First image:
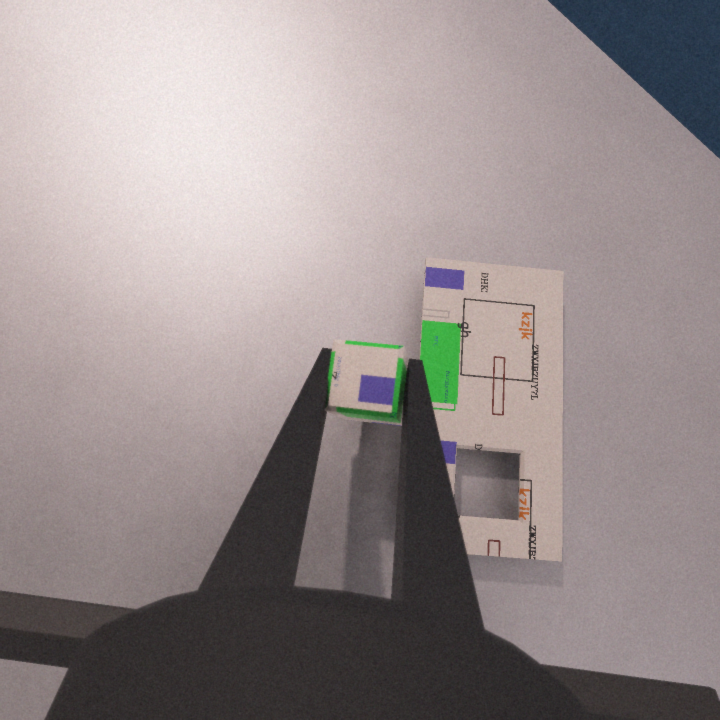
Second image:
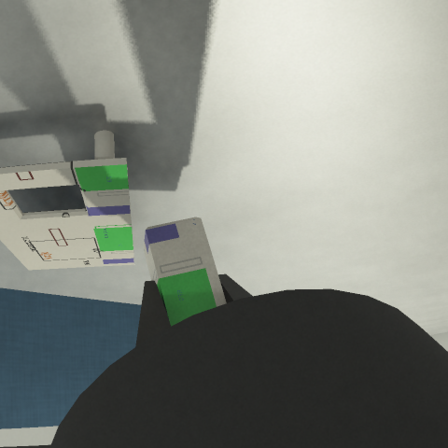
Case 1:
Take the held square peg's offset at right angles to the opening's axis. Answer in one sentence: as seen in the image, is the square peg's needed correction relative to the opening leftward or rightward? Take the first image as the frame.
Its needed correction is rightward.

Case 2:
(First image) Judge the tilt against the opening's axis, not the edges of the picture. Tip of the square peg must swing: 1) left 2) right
1

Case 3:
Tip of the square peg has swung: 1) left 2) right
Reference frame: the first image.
2

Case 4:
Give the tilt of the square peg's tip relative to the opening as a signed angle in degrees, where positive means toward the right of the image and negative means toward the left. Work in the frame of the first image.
+11°

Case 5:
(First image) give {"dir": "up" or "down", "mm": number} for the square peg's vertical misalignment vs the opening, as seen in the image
{"dir": "up", "mm": 27}

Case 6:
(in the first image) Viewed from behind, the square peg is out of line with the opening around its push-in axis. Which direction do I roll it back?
Counterclockwise

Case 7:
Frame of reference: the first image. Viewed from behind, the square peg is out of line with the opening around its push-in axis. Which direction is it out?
Clockwise

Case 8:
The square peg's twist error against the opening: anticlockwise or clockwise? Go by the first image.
The twist error is clockwise.
